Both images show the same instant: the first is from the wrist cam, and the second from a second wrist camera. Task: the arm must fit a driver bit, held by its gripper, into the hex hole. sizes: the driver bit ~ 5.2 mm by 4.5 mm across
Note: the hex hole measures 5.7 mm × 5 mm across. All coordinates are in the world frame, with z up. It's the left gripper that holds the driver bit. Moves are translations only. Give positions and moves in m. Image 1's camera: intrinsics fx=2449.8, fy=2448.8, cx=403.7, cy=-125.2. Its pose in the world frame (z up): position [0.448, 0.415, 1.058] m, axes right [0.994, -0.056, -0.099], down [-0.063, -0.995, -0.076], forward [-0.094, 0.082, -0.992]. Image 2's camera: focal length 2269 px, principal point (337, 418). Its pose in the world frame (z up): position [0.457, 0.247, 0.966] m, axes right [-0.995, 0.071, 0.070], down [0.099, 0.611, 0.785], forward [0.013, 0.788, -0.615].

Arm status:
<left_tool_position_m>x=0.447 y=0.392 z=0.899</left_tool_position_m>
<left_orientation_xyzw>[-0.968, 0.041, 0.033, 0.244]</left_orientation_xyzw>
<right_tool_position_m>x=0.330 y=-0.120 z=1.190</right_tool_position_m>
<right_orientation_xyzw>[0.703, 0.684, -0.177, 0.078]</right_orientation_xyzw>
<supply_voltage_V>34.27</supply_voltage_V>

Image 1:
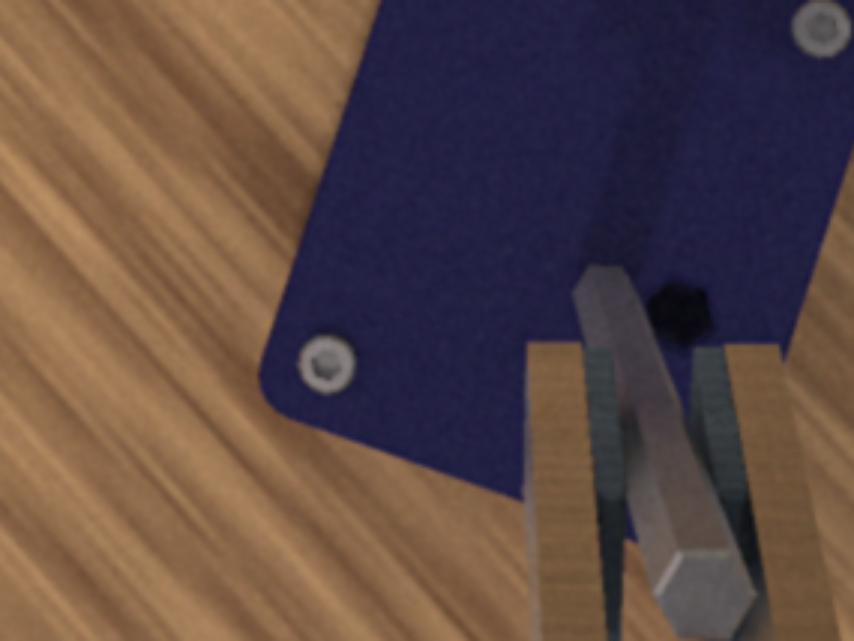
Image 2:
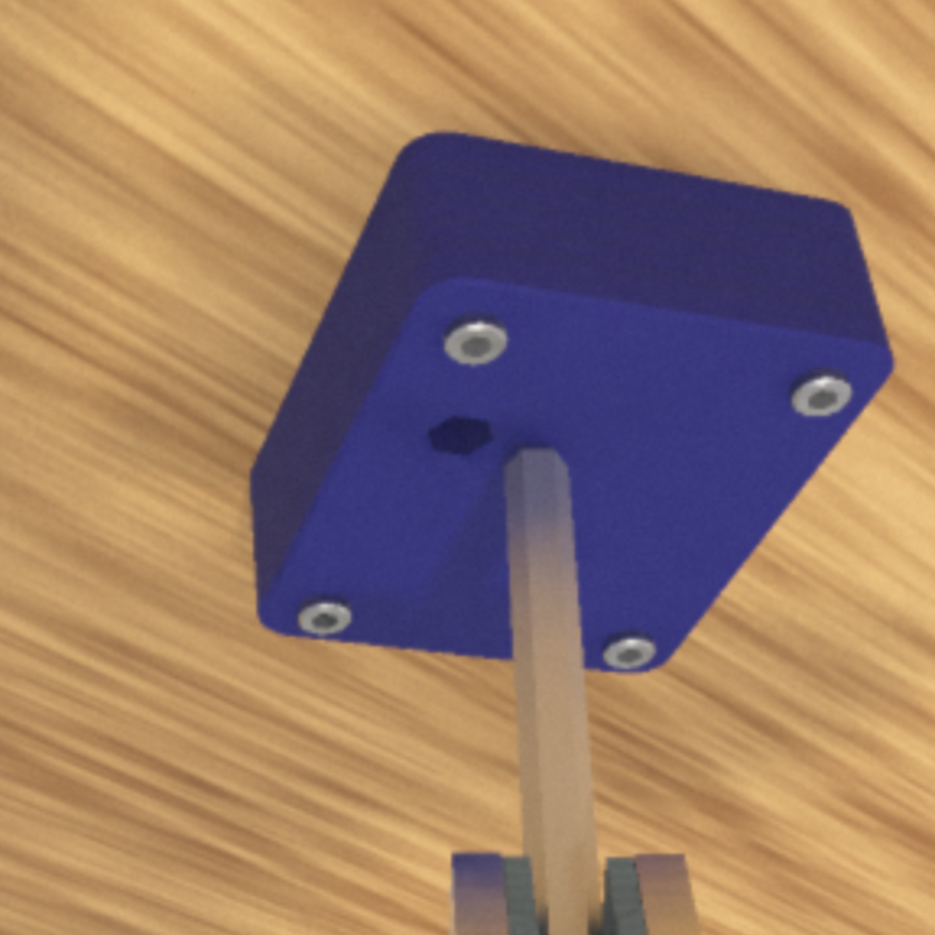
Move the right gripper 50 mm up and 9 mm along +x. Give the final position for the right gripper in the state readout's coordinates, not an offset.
x=0.339 y=-0.120 z=1.240

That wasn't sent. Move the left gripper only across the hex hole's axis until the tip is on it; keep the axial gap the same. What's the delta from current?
x=0.006 y=-0.002 z=0.000
